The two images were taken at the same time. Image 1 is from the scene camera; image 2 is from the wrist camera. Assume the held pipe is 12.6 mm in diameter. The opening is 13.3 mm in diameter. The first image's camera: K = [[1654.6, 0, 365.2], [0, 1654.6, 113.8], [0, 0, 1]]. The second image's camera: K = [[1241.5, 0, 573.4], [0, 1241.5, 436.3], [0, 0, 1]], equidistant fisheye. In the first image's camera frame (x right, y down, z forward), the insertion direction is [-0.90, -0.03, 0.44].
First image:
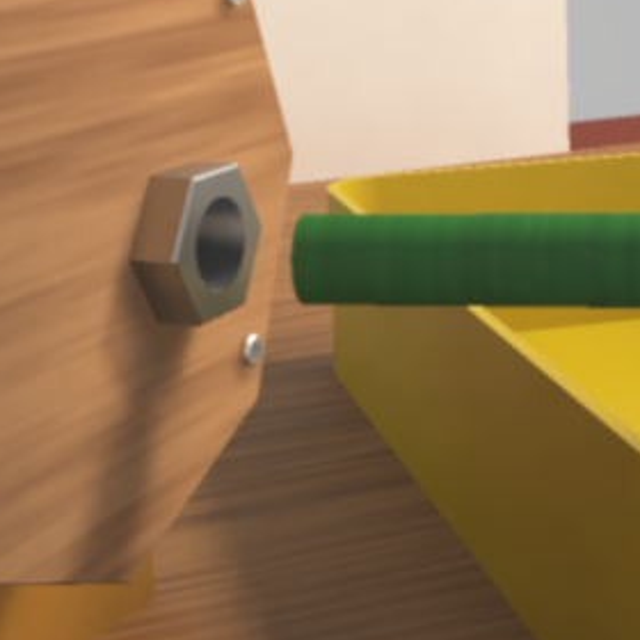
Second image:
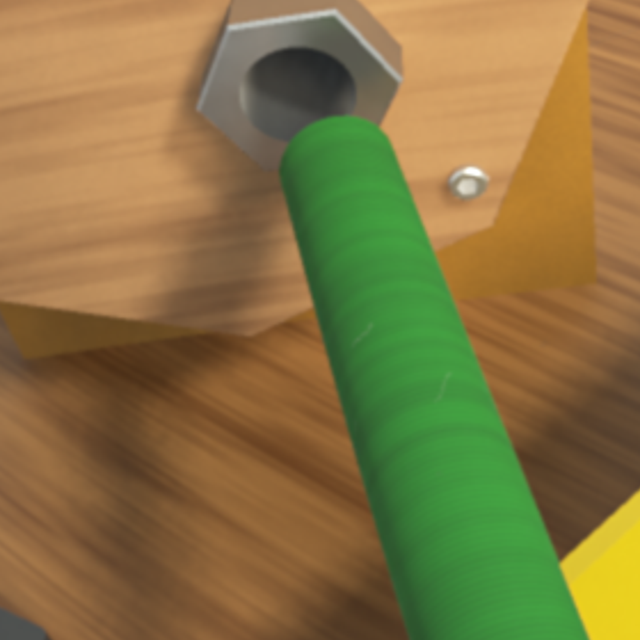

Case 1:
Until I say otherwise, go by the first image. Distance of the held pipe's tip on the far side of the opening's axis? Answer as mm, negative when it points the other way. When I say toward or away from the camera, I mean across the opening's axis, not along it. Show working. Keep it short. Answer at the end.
The first image: leading end at (304, 259), opening at (221, 243)
The second image: leading end at (337, 165), opening at (298, 96)
Let g be the gap along the axis, d the offset away from the first image's camera, and s the offset downward in the first image
s ≈ 1.2 mm
In the first image it looks 11.7 mm out along the axis: 0.86 g + 0.51 d = 11.7
In the second image it looks 4.7 mm across the axis (right is positive): 1.0 d - 0.02 s = 4.7
Solving: g = 10.8 mm, d = 4.7 mm
Answer: 4.7
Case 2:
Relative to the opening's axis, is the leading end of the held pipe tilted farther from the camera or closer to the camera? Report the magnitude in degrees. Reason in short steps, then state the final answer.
If it were straight, the held pipe would be seen about 62° from end-on
It's seen about 73° from end-on
Its back end leans 73 - 62 = 11° farther from the camera, so its leading end points closer to the camera
Answer: Closer, 11°
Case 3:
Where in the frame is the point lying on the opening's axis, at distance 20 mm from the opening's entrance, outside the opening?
(349, 253)
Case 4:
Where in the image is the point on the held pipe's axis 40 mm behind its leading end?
(592, 260)
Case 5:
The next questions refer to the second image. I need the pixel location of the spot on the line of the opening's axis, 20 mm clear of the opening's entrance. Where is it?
(290, 209)
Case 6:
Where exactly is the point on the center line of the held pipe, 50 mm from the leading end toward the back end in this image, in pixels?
(457, 523)
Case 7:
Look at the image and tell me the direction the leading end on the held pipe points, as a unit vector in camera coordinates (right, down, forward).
[-0.32, -0.72, 0.62]
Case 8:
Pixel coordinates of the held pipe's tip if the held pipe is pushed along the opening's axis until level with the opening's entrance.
(338, 107)
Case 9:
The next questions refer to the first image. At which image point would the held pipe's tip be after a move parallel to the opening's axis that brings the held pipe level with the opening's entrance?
(237, 254)
